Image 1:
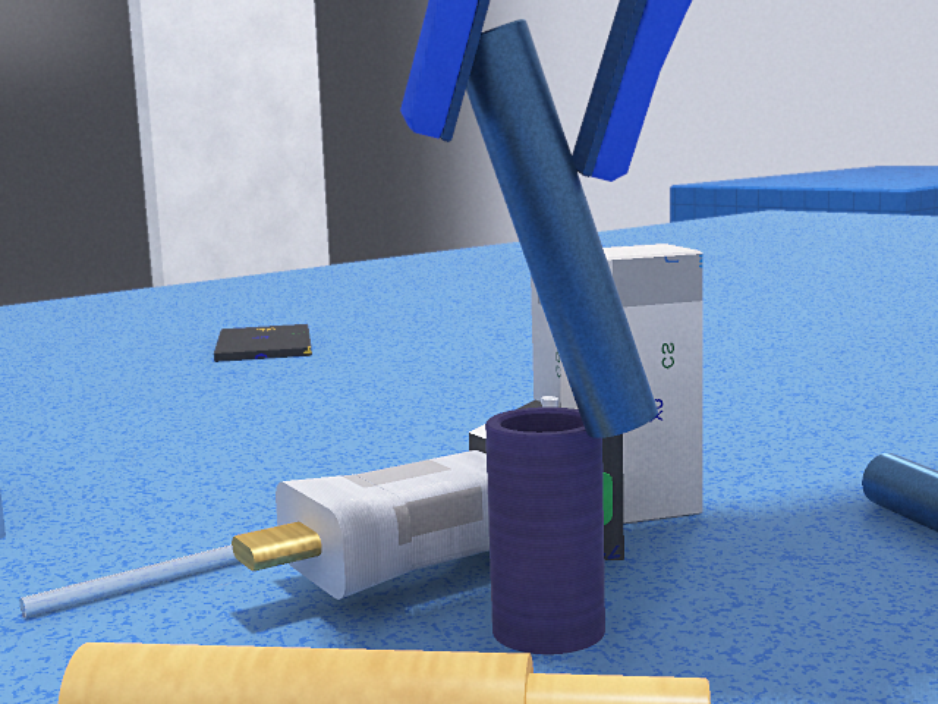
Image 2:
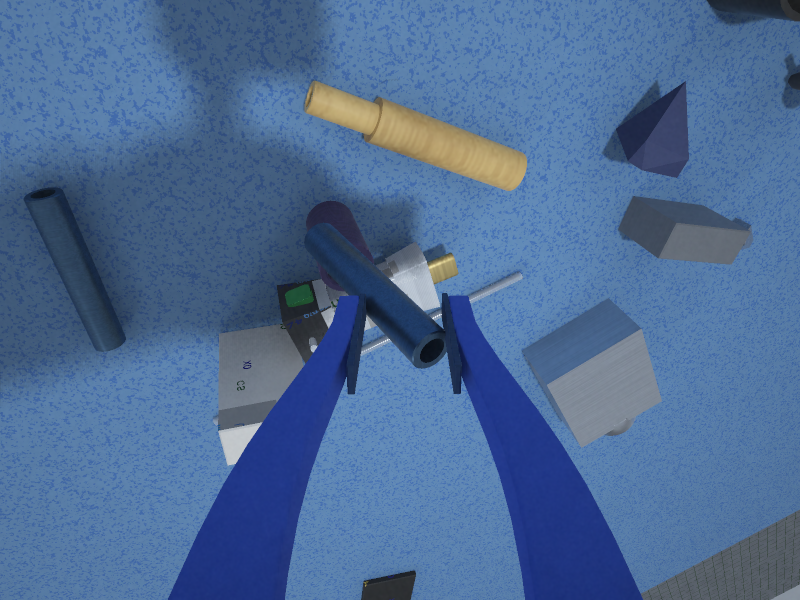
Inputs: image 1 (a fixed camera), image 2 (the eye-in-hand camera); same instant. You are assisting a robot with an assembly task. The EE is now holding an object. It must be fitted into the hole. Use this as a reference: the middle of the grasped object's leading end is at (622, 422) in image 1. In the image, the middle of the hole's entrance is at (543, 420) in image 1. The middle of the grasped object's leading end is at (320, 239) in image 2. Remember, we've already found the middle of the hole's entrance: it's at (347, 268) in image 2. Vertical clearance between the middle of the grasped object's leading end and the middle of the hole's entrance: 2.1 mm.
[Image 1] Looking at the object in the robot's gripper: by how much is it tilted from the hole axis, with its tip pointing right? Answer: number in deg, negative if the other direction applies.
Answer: +17.6
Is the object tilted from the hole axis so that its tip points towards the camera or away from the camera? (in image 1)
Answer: away
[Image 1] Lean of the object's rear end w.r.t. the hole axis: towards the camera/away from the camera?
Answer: towards
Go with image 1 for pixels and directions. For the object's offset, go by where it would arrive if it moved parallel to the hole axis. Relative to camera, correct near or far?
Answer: Far
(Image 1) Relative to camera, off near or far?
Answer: Near
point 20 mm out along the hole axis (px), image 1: (540, 306)
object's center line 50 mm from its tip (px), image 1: (521, 129)
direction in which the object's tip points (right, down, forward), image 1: [0.34, 0.92, 0.20]
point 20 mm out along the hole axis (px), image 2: (358, 297)
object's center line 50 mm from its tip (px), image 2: (399, 318)
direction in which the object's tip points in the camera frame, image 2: [-0.54, -0.52, 0.66]
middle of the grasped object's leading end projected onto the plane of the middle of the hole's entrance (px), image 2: (319, 236)
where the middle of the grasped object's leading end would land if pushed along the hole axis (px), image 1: (622, 434)
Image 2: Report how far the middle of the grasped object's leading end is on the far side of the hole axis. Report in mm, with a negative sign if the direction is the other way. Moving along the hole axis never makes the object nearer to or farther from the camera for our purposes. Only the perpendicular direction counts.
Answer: -15.8
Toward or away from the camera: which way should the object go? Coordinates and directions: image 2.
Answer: Away from the camera
